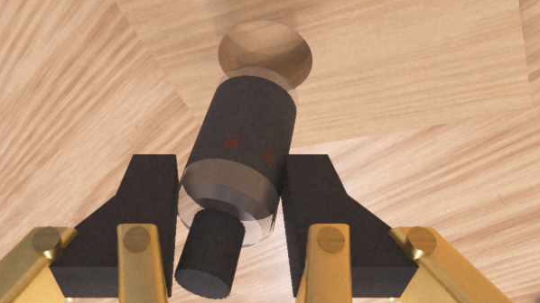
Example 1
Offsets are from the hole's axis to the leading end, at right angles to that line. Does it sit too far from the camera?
Yes.
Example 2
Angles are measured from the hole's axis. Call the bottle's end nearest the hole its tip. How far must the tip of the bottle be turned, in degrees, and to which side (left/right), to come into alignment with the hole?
4 degrees, left
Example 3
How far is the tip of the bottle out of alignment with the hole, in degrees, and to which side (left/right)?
4 degrees, right
